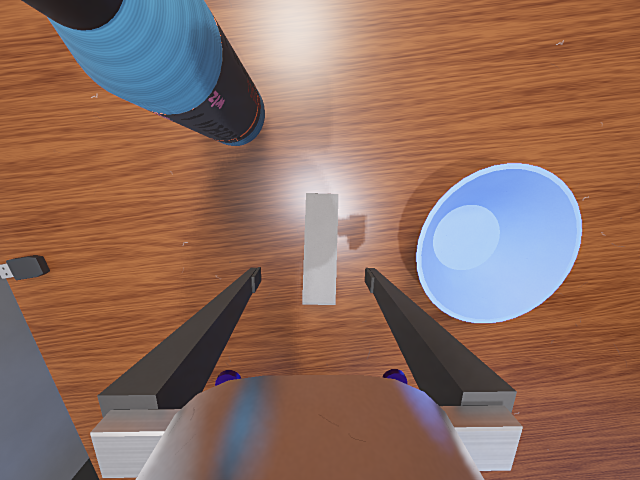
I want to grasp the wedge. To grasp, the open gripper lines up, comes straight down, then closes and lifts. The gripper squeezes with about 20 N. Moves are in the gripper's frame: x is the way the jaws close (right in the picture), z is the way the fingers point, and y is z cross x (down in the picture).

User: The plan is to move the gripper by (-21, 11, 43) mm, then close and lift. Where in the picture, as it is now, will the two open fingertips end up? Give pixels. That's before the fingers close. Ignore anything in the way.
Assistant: (248, 266) and (328, 267)

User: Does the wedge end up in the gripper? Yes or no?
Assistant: No

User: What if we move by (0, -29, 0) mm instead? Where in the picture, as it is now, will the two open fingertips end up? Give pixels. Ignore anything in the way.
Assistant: (259, 230) and (367, 231)

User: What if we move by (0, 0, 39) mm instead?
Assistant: (271, 256) and (354, 256)

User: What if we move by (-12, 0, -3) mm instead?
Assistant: (241, 275) and (346, 275)

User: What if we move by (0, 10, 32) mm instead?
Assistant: (270, 270) and (355, 271)

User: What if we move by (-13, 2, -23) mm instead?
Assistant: (230, 291) and (351, 292)

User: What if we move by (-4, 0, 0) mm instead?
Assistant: (255, 273) and (358, 274)

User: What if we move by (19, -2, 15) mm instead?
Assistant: (292, 263) and (386, 264)

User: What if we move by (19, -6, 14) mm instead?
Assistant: (291, 259) and (386, 259)
